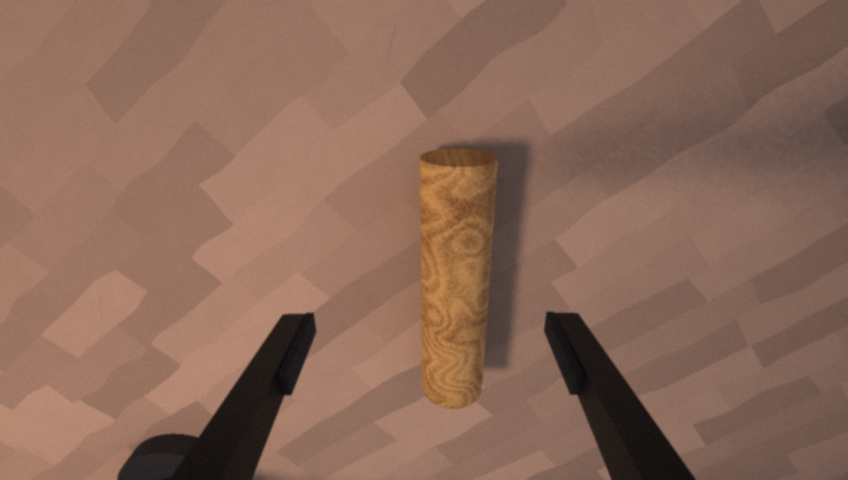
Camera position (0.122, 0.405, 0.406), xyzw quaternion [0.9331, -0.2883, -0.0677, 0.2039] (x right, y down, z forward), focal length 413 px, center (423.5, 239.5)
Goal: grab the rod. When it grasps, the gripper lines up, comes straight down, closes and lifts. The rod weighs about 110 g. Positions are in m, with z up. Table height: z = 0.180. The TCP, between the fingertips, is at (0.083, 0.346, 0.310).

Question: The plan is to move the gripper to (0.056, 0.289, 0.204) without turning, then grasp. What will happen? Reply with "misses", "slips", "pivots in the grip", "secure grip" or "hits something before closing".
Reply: secure grip

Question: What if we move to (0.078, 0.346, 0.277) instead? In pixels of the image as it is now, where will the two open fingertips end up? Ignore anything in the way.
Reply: (327, 273) and (508, 272)

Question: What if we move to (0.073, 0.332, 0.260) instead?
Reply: (349, 283) and (508, 282)

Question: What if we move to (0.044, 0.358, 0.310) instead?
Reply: (191, 355) and (409, 355)

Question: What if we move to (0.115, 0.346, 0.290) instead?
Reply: (410, 236) and (622, 234)

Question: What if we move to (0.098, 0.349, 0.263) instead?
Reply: (371, 224) and (545, 223)

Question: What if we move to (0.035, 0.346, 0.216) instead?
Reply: (289, 256) and (414, 256)

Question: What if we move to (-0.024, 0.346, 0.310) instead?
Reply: (82, 463) and (268, 463)
